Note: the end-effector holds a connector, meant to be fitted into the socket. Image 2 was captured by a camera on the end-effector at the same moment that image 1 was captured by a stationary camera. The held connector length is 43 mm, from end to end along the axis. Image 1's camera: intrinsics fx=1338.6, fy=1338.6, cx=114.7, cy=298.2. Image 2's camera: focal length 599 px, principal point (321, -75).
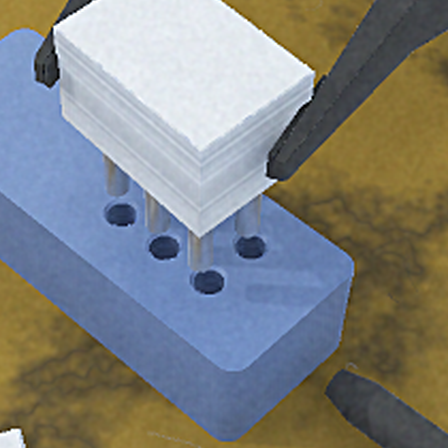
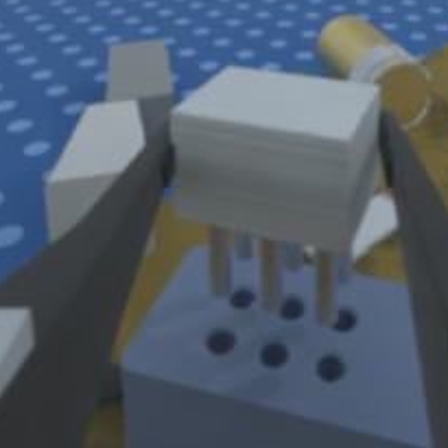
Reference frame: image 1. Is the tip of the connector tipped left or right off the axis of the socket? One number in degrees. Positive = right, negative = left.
1

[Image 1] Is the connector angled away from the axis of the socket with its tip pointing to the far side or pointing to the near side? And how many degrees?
Far side, 2°

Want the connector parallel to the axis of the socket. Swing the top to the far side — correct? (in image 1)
Yes

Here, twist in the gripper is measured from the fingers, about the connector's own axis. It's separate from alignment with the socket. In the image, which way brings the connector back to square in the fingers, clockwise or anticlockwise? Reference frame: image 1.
anticlockwise

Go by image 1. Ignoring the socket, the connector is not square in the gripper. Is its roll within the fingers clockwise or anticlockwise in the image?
Clockwise

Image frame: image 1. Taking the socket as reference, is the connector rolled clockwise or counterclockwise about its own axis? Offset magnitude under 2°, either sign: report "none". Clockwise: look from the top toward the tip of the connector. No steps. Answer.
Clockwise

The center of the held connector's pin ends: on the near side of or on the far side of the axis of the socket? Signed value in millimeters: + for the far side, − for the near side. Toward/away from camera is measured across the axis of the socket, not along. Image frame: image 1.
-2.2

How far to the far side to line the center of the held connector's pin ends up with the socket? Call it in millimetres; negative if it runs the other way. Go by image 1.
2.2
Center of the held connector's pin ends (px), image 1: (181, 207)
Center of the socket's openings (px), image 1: (185, 228)
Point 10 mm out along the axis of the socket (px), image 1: (186, 196)
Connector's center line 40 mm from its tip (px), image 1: (181, 61)
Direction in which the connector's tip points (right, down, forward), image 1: [0.04, 0.55, 0.83]
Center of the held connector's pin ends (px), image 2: (282, 283)
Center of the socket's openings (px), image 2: (283, 328)
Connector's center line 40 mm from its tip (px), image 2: (280, 112)
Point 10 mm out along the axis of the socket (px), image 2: (282, 289)
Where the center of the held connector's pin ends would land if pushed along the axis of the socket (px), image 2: (283, 319)
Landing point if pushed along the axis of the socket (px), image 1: (180, 237)
